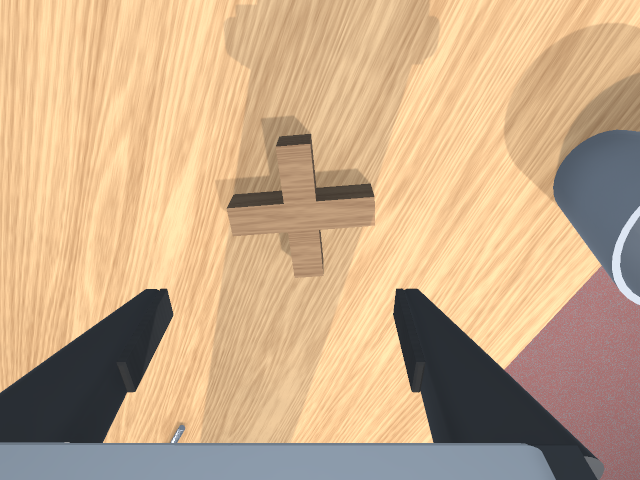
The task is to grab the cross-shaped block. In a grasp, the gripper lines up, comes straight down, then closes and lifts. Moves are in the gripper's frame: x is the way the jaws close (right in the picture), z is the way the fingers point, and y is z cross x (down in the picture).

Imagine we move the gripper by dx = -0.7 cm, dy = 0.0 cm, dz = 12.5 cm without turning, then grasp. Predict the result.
The fingers miss it, and close on air.

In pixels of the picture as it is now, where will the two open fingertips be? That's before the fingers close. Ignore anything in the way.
(237, 152) and (342, 151)
